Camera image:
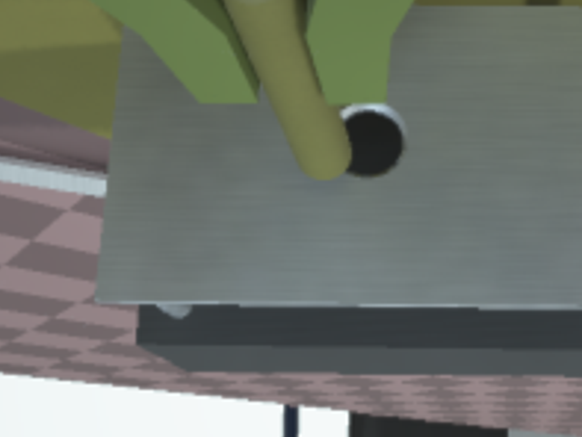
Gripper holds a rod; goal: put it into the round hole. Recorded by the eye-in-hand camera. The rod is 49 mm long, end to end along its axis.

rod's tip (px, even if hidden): (324, 156)
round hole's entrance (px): (367, 139)
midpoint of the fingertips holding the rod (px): (294, 72)
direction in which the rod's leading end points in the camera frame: [0.01, 0.21, 0.98]
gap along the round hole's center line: 1 mm
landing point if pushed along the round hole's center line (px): (325, 159)
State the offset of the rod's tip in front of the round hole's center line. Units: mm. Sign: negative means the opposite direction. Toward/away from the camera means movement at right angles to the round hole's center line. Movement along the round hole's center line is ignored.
+1
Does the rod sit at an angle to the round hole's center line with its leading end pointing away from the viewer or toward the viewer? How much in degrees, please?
0°
